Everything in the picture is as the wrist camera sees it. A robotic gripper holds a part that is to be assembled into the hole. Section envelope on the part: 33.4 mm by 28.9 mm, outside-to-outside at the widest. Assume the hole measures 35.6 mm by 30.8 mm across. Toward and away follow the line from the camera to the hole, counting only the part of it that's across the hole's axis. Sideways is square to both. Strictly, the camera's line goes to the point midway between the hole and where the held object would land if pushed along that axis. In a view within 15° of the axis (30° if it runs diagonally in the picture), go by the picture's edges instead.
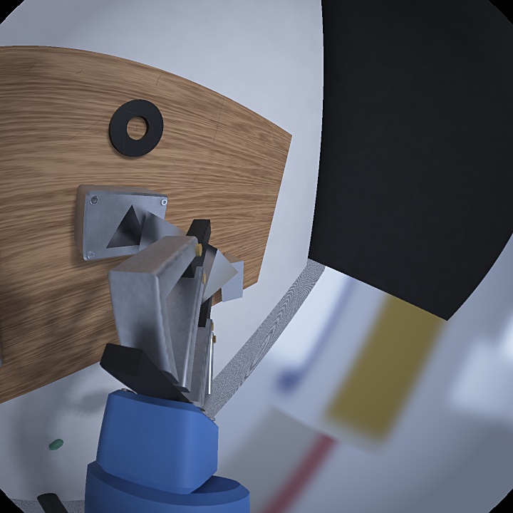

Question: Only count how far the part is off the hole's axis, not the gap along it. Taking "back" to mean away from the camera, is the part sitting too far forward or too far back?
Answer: too far back

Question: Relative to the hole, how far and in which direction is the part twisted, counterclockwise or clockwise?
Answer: It's twisted 25° counterclockwise.

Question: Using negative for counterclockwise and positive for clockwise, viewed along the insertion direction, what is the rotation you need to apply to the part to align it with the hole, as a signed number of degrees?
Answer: +25°

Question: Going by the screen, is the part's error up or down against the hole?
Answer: The error is up on the screen.

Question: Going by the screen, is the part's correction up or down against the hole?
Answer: The correction is down on the screen.

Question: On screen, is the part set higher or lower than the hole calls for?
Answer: higher

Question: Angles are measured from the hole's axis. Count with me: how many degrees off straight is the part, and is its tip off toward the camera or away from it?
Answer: 3 degrees, toward the camera.
